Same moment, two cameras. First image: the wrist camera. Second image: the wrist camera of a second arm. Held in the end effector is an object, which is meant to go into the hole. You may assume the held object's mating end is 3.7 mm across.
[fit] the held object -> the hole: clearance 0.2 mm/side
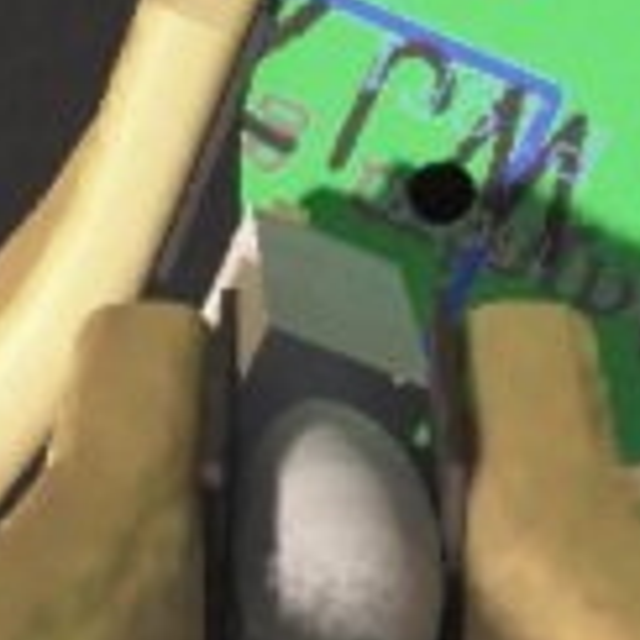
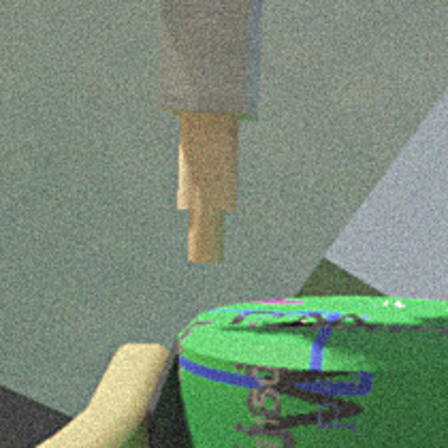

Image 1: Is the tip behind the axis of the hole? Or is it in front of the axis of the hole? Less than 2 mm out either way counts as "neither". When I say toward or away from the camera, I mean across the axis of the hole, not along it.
neither

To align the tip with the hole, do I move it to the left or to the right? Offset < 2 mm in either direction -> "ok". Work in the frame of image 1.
Right

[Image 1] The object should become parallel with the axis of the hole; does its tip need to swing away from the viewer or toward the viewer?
Toward
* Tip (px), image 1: (279, 229)
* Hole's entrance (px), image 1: (441, 192)
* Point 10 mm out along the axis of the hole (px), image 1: (447, 248)
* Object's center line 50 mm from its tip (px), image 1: (336, 553)
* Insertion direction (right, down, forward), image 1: [0.01, -0.40, 0.92]
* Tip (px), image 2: (206, 262)
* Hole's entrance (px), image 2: (296, 323)
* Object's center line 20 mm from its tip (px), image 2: (211, 62)
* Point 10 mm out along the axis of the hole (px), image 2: (295, 230)
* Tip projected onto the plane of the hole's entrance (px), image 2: (207, 327)
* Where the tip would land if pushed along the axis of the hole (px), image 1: (281, 191)

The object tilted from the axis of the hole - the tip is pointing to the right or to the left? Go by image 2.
Left

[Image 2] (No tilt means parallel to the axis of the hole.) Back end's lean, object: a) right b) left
a
